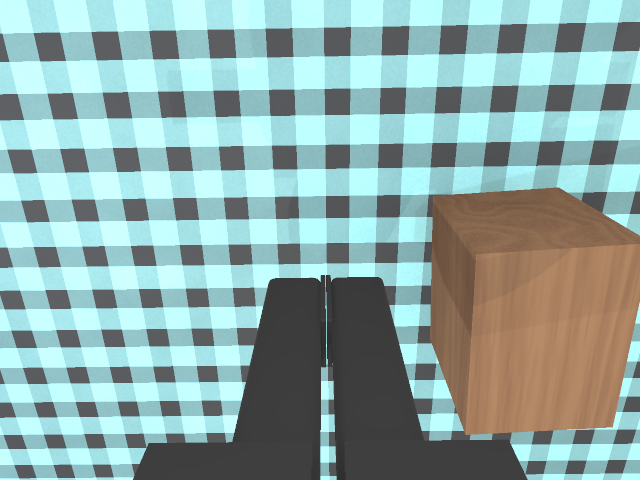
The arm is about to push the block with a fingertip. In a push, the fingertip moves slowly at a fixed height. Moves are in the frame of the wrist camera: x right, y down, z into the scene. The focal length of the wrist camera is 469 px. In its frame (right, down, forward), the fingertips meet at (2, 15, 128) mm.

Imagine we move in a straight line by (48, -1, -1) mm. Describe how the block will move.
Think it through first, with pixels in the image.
The push goes from (325, 295) to (502, 292).
In the image, it goes mostly right.
The center of mass is at (515, 302). Projected to the push's height, it's at (522, 311).
The push's line passes above the center of mass.
Pushing right, above the center of mass, turns it clockwise.
Answer: It slides, and turns clockwise by about 15° (seen from above).

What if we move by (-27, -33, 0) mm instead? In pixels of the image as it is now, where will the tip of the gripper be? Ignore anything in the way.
(224, 175)
